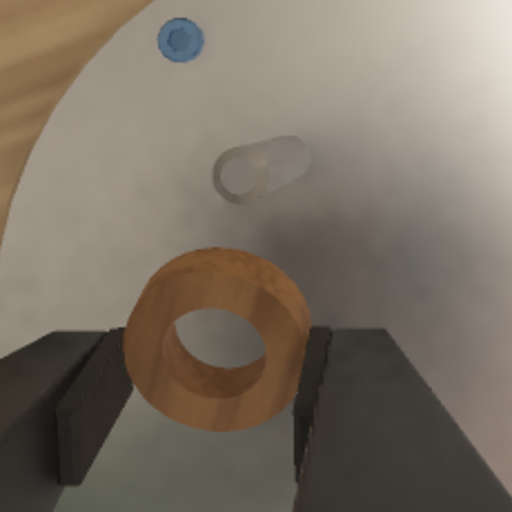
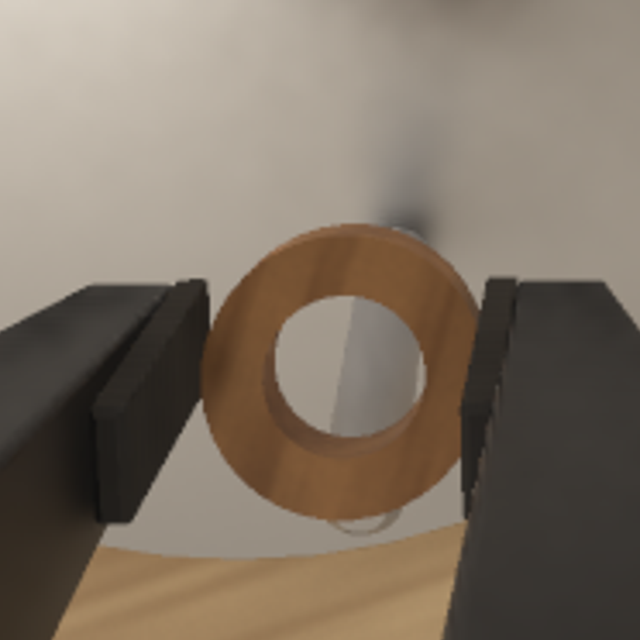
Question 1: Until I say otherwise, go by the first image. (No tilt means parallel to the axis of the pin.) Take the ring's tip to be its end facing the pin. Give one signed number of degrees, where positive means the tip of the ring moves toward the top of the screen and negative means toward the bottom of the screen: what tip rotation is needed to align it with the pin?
-20.0

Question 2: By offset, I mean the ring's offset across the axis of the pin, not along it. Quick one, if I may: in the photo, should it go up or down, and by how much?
Up, 14.6 mm

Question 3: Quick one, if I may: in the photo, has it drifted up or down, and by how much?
Down, 14.6 mm
